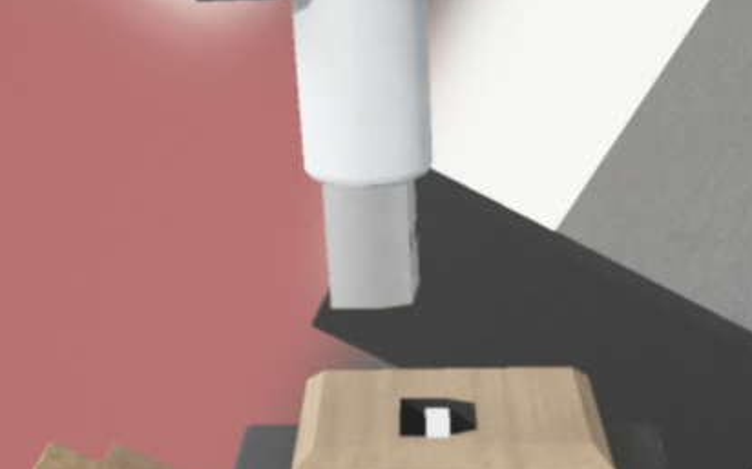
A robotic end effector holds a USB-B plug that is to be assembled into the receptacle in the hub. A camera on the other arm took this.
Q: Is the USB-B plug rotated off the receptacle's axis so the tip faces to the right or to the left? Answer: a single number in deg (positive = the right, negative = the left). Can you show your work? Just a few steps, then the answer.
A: Tip at (377, 294)
20 mm back along its center line: (364, 80)
If it were straight, that would be at (370, 82)
The difference has a component of 6.3 px to the left
At about 11.42 px/mm, that's 6.3 / 11.42 = 0.6 mm
Its tail end leans asin(0.6 / 20) = 2° that way, so its tip points to the right
So: 2
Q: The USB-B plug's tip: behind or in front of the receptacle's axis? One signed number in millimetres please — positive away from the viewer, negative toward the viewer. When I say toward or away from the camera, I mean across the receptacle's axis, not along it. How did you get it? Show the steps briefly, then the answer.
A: Tip at (377, 294), receptacle at (437, 416)
Gap along the axis ≈ 13.3 mm
Pushed straight in, it lands at (381, 419)
Its miss has a component of 1.9 px toward the viewer
Scale that way ≈ 4.69 px/mm
Offset = 1.9 / 4.69 = 0.4 mm
So: -0.4
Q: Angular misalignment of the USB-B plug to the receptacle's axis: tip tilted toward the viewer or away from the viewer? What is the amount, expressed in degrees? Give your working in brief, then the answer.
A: If it were straight, the USB-B plug would be seen about 68° from end-on
It's seen about 71° from end-on
Its tail end leans 71 - 68 = 3° away from the viewer, so its tip points toward the viewer
So: Toward, 3°
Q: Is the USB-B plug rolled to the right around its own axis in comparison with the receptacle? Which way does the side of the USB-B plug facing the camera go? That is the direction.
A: No
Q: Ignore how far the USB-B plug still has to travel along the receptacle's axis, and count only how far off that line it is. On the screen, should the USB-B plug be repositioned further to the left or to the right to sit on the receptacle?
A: It should be repositioned further to the right.
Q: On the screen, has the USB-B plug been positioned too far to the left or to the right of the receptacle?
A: It has been positioned too far to the left.
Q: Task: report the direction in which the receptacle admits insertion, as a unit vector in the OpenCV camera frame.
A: [0.00, 0.90, 0.44]
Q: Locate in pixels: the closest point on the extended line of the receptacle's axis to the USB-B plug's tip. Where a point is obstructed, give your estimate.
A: (436, 292)
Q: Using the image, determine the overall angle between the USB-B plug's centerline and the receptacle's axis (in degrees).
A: 3°
